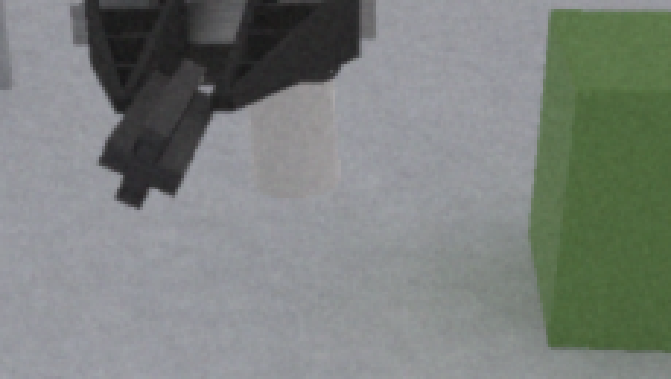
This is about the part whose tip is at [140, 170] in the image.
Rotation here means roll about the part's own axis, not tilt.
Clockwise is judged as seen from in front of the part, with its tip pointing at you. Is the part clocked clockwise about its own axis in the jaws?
yes
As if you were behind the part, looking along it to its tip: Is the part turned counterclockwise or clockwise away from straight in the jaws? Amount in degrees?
counterclockwise, 25°
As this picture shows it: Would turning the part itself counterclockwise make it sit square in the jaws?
yes
